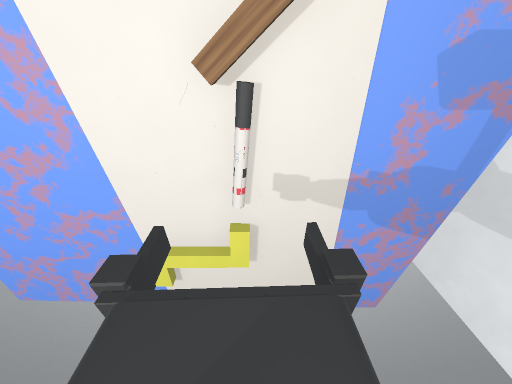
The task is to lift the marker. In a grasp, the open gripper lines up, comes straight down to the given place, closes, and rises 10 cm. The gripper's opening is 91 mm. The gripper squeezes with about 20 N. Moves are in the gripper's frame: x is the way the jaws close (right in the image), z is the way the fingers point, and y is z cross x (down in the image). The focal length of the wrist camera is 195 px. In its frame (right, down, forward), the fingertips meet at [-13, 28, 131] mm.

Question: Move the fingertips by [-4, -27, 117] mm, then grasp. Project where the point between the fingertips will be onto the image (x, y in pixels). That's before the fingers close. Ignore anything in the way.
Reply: [236, 139]

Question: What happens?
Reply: It's held firmly, and lifts cleanly.

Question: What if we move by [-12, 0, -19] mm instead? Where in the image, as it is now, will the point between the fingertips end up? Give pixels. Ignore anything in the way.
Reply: [214, 258]

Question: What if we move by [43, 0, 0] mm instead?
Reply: [300, 232]
